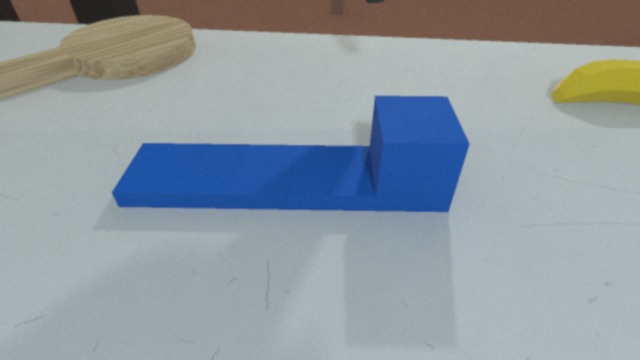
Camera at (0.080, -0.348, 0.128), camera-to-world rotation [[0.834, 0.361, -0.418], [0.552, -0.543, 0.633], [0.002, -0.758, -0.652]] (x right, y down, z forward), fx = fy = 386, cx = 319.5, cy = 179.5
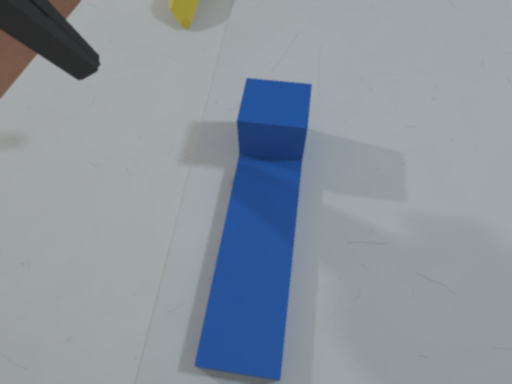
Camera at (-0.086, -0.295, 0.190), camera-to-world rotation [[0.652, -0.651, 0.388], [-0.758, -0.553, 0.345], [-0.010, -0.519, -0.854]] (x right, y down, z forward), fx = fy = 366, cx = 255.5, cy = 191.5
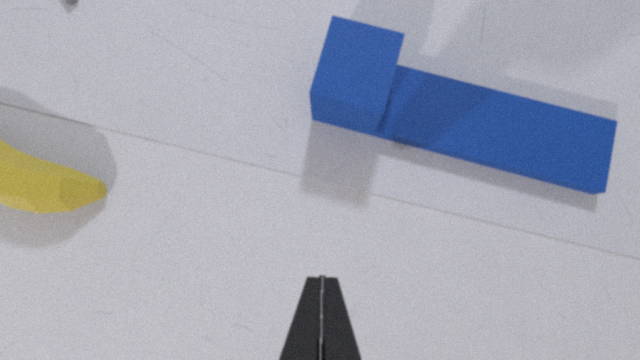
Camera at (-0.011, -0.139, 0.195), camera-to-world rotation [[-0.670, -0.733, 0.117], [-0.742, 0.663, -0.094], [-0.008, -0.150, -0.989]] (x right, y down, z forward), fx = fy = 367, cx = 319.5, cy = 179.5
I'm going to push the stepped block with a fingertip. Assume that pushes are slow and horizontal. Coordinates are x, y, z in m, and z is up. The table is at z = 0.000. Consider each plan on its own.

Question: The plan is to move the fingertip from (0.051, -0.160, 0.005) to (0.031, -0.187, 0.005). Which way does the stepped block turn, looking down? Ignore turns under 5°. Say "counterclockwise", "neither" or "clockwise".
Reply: neither

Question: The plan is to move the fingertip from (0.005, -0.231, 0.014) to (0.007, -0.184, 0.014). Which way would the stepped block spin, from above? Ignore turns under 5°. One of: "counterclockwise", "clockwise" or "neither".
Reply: neither

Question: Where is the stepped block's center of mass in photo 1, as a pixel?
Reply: (335, 163)

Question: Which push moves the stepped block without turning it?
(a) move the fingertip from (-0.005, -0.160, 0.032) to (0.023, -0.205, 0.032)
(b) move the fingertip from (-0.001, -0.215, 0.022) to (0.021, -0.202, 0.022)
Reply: (b)
